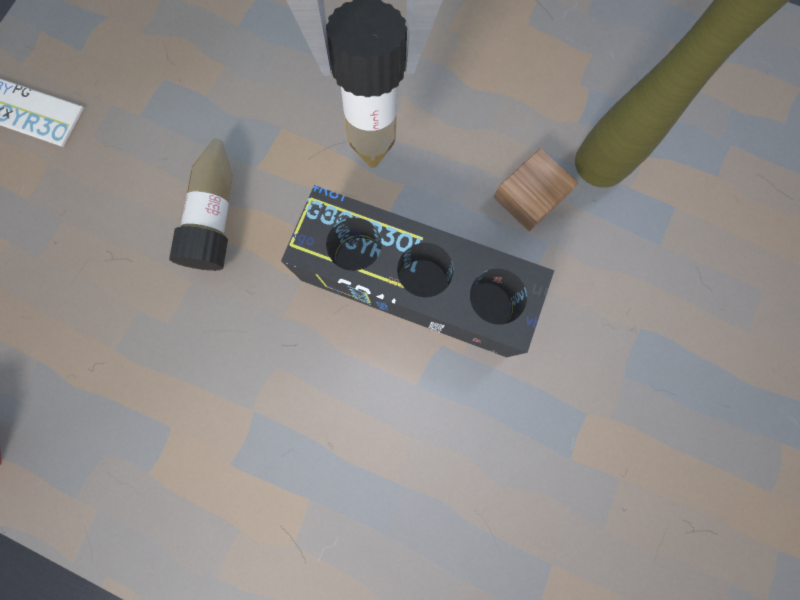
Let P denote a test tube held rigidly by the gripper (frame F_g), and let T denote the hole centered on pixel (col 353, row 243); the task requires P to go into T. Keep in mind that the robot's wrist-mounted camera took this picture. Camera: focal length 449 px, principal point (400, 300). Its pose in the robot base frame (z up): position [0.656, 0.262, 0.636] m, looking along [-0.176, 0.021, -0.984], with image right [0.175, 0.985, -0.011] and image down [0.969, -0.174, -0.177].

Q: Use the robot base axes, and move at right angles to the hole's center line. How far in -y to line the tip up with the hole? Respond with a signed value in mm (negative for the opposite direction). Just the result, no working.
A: 11.6

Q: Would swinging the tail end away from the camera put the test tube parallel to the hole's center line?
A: No

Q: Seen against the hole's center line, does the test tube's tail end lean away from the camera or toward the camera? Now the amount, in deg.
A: Away, 9 deg

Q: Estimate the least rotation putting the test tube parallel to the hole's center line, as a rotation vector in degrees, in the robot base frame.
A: [4, 9, 0]

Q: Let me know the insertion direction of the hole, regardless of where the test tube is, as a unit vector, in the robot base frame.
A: [0.00, 0.00, -1.00]

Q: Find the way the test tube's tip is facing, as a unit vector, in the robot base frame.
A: [0.16, -0.07, -0.99]

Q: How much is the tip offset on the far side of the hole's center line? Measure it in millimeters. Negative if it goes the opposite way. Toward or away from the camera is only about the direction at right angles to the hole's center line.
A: 27.6

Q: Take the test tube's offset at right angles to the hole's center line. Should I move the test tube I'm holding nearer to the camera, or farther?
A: I should move it nearer.
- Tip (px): (372, 163)
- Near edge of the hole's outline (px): (359, 270)
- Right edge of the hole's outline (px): (381, 237)
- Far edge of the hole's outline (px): (348, 217)
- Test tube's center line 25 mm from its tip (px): (370, 112)
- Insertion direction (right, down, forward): [0.01, 0.18, 0.98]
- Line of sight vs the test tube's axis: 37 deg
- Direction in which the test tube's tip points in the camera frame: [-0.03, 0.34, 0.94]
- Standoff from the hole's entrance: 1.6 mm
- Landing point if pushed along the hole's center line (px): (373, 165)
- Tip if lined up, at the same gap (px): (353, 242)
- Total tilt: 10 deg
